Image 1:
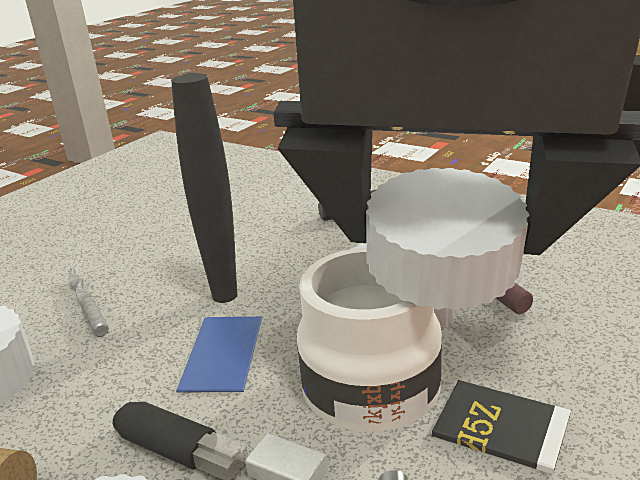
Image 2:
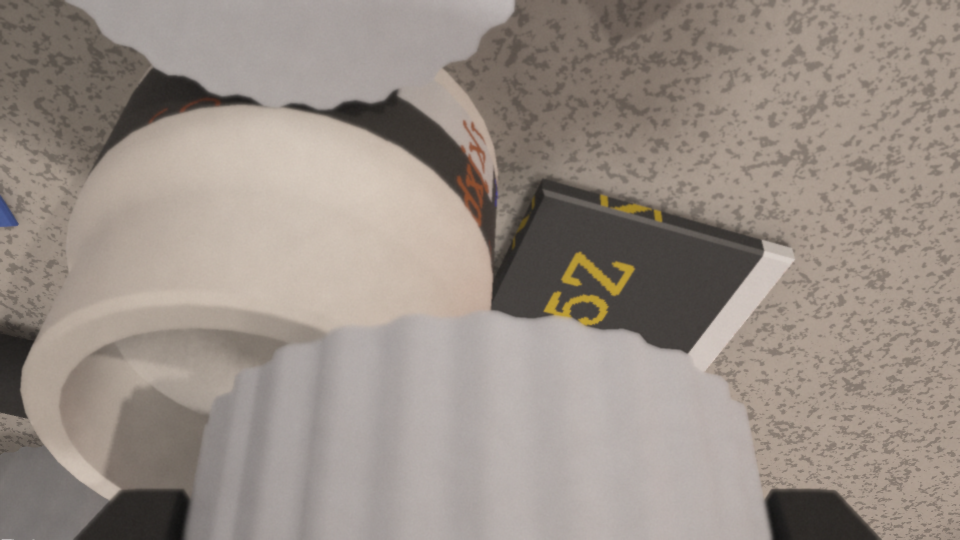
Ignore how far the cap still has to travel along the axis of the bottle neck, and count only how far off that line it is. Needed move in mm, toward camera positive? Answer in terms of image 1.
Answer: 5.0 mm
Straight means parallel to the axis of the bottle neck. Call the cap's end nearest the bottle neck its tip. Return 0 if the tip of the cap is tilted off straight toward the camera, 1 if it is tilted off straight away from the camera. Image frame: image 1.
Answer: 1
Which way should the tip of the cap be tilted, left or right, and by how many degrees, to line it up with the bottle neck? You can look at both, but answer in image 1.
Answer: Right, 2 degrees
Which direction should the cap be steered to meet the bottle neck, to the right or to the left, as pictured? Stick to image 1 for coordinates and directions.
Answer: It should be steered to the left.
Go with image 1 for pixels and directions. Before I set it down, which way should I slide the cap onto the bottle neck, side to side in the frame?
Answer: Left
